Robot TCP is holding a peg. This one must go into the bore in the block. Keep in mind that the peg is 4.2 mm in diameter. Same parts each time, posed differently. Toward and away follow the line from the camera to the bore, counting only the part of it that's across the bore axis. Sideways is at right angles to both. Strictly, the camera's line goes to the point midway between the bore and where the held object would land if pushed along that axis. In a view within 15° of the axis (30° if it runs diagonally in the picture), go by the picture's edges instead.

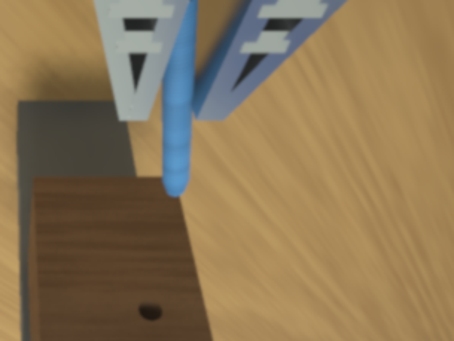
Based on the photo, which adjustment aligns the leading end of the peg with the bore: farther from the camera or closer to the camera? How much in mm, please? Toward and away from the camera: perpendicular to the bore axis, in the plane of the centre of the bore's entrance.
6.4 mm closer
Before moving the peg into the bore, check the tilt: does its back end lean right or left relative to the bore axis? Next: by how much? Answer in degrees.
13° left
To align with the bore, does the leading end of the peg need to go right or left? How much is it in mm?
3.4 mm right

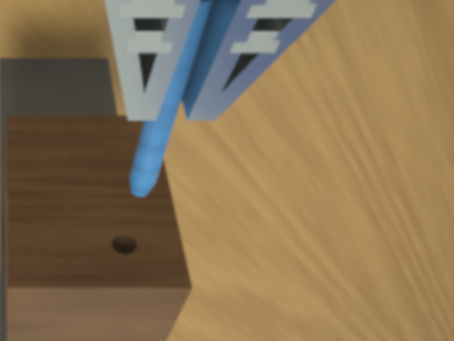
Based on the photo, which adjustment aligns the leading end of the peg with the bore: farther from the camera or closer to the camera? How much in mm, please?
0.0 mm
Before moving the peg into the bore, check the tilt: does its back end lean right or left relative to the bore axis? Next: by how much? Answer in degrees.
0°
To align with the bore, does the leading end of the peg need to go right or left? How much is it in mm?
0.0 mm

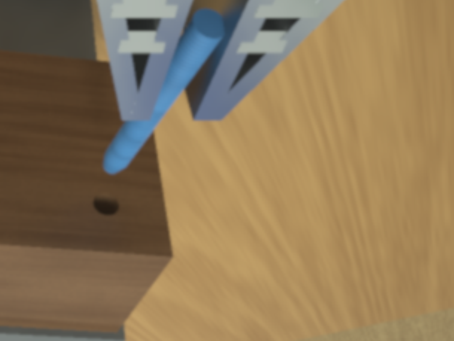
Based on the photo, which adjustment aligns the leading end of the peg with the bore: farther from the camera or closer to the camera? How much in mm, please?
3.5 mm closer
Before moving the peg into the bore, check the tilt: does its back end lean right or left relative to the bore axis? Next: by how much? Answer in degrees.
7° right
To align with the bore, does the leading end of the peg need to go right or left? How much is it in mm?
1.9 mm right

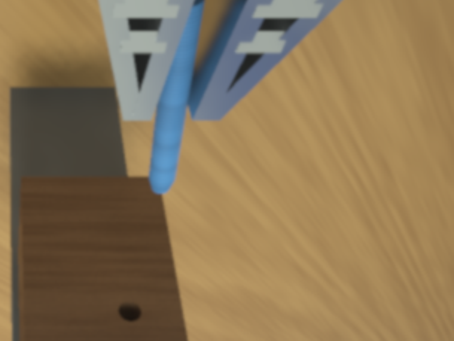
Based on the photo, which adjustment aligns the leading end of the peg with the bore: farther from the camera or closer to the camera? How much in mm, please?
6.6 mm closer
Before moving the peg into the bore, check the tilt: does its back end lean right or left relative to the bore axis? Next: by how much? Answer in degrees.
8° left
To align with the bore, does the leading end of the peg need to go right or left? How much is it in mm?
2.7 mm right

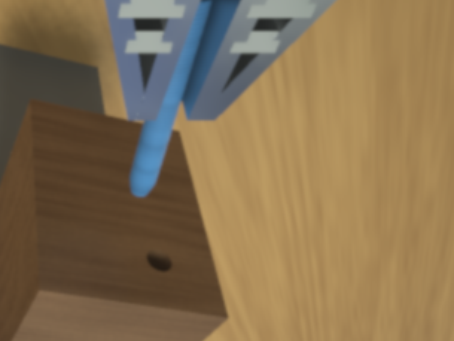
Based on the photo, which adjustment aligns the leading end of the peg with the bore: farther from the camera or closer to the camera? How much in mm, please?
3.2 mm closer
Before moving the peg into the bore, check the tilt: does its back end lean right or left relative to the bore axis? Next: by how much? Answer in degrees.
12° left
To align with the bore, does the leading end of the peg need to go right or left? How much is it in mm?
9.3 mm right
